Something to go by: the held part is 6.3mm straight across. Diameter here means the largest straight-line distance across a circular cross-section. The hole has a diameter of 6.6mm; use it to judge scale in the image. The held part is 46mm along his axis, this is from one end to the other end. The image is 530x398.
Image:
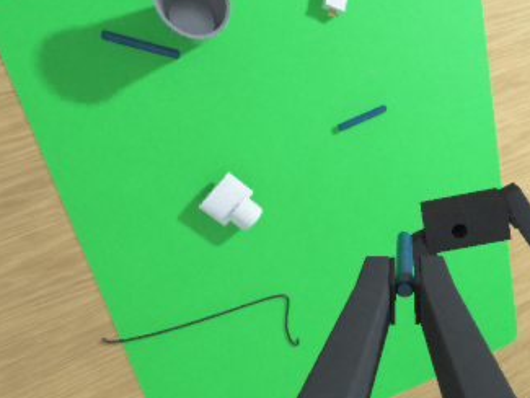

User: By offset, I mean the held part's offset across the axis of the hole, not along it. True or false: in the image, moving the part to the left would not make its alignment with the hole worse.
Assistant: False
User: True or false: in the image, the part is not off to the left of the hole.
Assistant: False
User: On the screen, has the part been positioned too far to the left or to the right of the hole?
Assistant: It has been positioned too far to the left.
